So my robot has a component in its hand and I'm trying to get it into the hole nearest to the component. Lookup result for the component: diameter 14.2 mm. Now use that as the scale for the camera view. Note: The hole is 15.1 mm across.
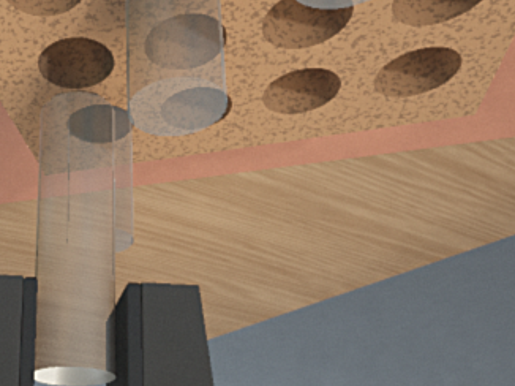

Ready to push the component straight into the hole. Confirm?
Yes. It's lined up and straight, so slide it straight in.
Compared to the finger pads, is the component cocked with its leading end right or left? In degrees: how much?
0°
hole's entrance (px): (76, 64)
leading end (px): (77, 111)
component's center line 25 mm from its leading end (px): (75, 229)
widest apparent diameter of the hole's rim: 76 px
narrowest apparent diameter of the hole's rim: 51 px
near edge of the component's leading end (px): (77, 89)
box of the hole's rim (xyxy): [37, 37, 114, 88]
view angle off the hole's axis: 51°
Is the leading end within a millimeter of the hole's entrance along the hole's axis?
no
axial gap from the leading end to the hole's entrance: 10.7 mm
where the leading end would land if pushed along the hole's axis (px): (78, 64)
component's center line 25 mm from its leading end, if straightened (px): (75, 229)
